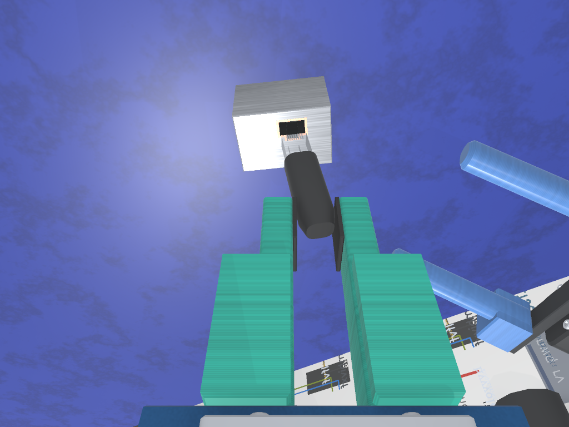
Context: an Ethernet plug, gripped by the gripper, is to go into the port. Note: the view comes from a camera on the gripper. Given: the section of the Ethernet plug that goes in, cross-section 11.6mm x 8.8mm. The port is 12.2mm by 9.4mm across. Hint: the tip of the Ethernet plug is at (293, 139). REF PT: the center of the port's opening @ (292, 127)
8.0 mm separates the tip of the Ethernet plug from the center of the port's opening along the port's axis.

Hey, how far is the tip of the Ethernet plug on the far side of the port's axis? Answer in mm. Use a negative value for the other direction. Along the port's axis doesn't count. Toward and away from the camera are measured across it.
1.3
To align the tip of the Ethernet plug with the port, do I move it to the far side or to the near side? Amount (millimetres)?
1.3 mm to the near side
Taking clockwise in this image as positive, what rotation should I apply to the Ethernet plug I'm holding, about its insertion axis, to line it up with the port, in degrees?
-5°
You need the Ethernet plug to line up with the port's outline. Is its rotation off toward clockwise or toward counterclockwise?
It's off toward clockwise.
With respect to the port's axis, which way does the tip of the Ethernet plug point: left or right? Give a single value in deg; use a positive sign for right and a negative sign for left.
-8
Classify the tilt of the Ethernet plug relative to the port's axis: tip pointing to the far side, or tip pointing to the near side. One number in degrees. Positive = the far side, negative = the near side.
-9
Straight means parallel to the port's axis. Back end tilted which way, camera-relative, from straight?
Away from the camera.
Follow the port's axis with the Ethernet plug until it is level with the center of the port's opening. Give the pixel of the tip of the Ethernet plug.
(292, 130)
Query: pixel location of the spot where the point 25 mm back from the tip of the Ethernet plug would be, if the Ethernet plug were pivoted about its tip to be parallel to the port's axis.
(296, 172)
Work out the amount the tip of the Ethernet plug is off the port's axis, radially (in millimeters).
1.3
